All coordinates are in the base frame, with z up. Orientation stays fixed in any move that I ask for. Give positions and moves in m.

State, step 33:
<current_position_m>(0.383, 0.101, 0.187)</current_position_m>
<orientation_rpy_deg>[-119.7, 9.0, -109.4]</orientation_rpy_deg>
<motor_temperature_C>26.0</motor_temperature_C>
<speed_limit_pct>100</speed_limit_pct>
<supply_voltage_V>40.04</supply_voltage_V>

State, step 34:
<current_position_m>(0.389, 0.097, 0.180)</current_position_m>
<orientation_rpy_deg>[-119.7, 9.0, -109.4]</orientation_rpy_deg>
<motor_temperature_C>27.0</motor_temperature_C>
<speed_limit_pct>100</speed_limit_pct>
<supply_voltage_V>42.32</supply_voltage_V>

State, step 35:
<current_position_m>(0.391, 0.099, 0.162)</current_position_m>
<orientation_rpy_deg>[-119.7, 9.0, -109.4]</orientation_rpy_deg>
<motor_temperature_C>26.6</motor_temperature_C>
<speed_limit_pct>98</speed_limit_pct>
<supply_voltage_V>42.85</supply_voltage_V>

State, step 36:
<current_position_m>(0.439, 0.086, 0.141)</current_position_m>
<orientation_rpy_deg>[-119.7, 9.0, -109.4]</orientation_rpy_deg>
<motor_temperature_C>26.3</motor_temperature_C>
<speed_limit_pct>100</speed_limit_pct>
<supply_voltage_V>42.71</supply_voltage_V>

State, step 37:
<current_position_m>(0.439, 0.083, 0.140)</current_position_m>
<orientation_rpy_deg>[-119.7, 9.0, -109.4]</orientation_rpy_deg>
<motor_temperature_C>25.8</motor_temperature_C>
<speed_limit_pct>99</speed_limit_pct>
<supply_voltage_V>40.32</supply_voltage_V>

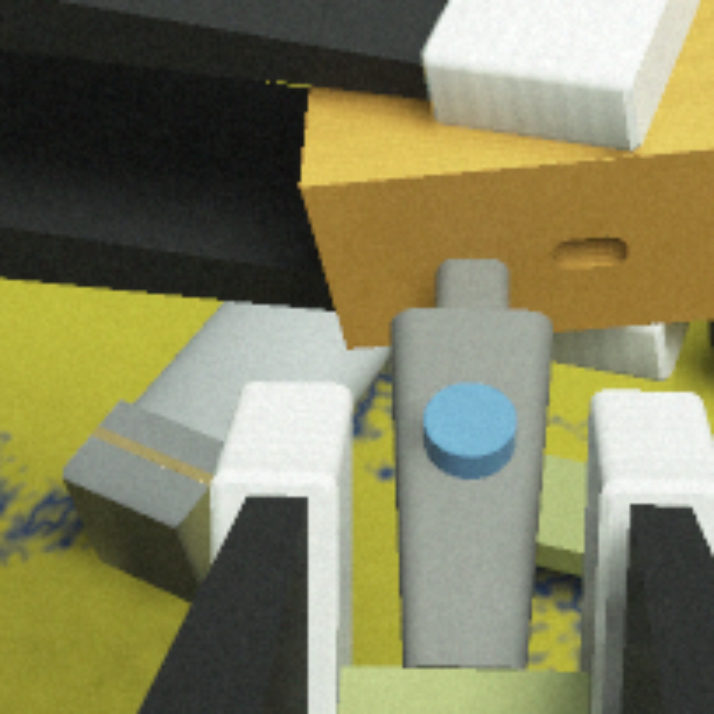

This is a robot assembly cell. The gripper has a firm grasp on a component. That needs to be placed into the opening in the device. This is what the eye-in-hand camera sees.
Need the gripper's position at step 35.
(0.391, 0.099, 0.162)
